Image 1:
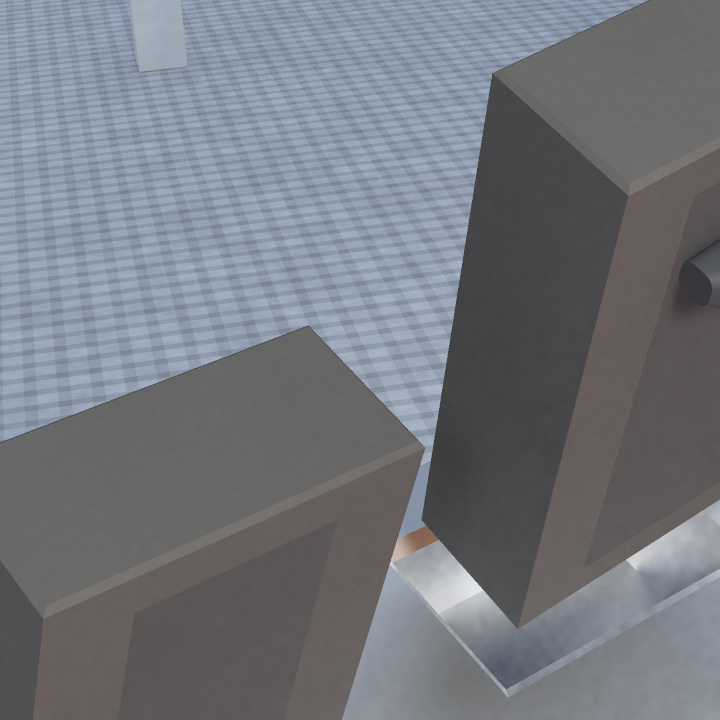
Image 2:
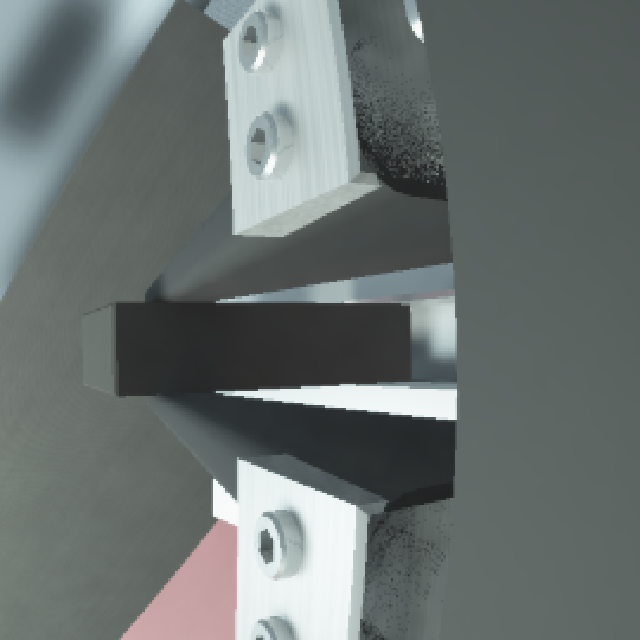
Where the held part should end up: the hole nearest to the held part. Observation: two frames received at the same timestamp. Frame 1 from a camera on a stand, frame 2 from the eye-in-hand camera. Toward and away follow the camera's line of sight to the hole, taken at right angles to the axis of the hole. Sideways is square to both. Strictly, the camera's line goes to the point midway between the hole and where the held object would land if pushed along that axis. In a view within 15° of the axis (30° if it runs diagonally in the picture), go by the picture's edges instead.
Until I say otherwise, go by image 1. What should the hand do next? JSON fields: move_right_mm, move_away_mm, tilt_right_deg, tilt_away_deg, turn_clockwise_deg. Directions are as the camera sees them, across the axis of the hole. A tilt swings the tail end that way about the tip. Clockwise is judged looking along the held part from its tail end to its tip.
{"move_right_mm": 0.6, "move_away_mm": 2.3, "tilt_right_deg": 4, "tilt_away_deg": 10, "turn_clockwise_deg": 0}
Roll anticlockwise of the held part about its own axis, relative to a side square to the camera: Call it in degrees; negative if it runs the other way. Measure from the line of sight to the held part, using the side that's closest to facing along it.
-36
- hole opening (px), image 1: [578, 548]
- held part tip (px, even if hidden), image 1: [594, 498]
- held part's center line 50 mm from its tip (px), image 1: [688, 173]
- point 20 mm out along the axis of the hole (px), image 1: [628, 428]
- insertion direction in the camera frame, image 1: [-0.18, 0.72, 0.67]
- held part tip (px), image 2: [365, 343]
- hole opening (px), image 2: [401, 341]
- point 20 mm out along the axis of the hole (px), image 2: [344, 339]
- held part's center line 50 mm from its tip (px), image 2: [165, 348]
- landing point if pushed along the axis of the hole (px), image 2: [394, 344]
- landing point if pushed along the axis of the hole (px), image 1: [568, 560]
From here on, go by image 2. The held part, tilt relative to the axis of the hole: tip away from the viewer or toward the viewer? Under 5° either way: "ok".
toward
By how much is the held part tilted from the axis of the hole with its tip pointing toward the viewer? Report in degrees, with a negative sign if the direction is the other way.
10
